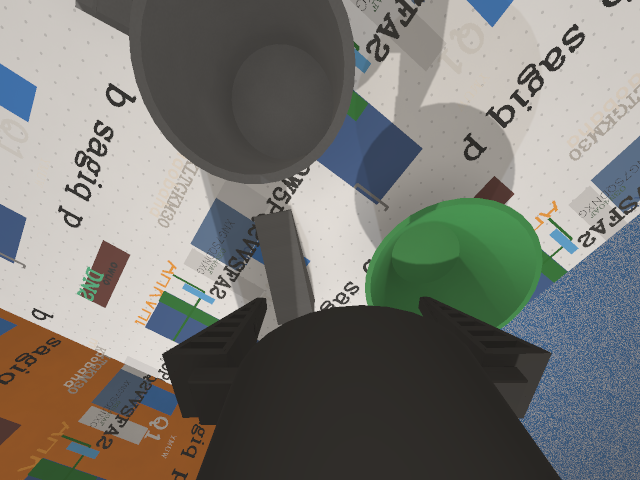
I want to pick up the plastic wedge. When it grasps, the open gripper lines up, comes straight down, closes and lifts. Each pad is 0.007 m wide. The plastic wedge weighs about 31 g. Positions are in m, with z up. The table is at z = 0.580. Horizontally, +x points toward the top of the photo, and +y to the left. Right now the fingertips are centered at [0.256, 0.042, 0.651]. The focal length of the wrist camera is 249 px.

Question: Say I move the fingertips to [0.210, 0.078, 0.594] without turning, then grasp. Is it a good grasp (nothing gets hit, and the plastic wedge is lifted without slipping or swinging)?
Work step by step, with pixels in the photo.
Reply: Open fingertips: [241, 306] and [341, 306]
Their height above the table: 0.014 m
Way in: clear.
The fingers overlap it by 0.011 m from their tips.
Width at the pads: 0.029 m
Once gripped, the pads press on it about 10° from head-on.
Weight: about 31 g
Center of mass: [288, 277], 0.024 m horizontally from the middle of where it's gripped
The pads can hold that.
Answer: Yes.

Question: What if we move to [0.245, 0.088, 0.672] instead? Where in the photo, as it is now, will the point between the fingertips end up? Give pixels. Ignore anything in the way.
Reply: [247, 347]

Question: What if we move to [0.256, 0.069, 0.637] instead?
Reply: [294, 288]

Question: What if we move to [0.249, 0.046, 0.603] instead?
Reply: [331, 270]

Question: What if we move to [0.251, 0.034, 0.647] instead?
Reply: [354, 305]

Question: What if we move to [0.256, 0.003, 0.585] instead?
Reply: [385, 251]

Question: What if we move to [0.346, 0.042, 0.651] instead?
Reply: [350, 113]

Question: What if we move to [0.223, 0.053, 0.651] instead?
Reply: [322, 349]

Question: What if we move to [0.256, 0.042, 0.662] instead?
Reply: [344, 316]
